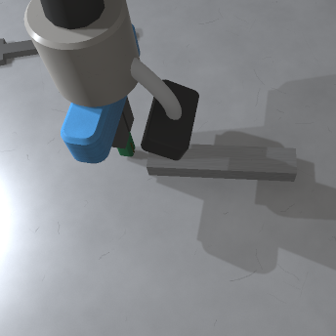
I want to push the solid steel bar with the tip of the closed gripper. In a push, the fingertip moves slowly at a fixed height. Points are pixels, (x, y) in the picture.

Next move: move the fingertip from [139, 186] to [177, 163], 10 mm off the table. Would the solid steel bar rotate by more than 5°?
Yes

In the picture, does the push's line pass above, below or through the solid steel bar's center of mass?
Above it
